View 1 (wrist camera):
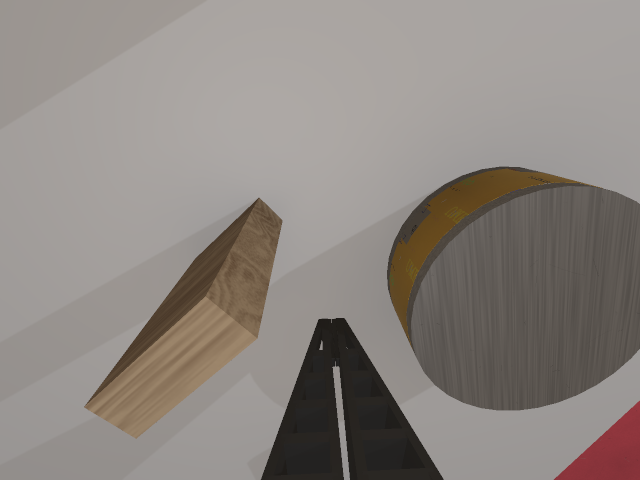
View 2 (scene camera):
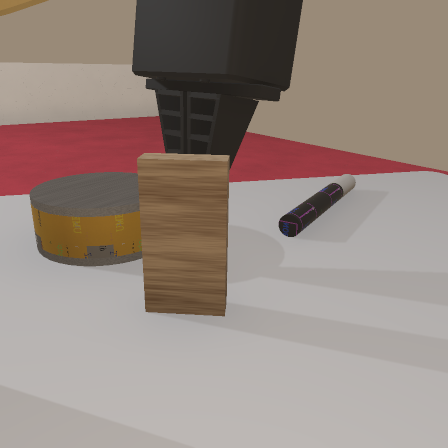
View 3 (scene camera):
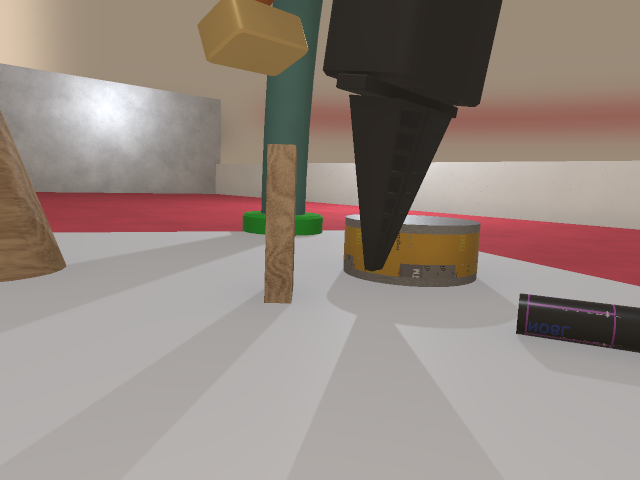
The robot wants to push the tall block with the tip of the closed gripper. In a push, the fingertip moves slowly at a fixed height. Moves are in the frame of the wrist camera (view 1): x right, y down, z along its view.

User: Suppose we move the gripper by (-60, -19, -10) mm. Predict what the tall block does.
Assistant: It slides, and turns clockwise by about 25° (seen from above).

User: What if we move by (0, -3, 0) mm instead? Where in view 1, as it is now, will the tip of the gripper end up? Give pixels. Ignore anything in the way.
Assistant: (331, 314)
